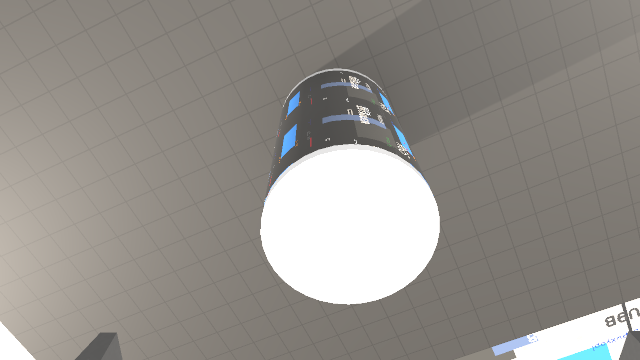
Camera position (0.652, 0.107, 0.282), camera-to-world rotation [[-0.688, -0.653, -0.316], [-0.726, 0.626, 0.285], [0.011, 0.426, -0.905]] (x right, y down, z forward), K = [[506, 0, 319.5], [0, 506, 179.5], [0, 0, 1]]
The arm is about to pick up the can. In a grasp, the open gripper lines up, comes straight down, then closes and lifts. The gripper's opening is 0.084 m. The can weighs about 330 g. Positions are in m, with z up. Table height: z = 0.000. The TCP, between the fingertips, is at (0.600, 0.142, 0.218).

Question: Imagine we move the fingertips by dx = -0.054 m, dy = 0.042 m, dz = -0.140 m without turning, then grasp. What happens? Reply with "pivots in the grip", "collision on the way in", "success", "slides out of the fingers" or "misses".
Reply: slides out of the fingers

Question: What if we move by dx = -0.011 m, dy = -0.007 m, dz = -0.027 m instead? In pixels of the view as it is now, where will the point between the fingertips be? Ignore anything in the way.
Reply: (417, 274)

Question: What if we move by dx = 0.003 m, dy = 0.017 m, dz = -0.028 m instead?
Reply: (294, 290)

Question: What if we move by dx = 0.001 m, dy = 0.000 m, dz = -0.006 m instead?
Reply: (367, 323)

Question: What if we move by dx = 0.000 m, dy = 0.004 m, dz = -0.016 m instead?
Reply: (350, 301)

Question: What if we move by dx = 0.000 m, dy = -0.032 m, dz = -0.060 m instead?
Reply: (441, 114)
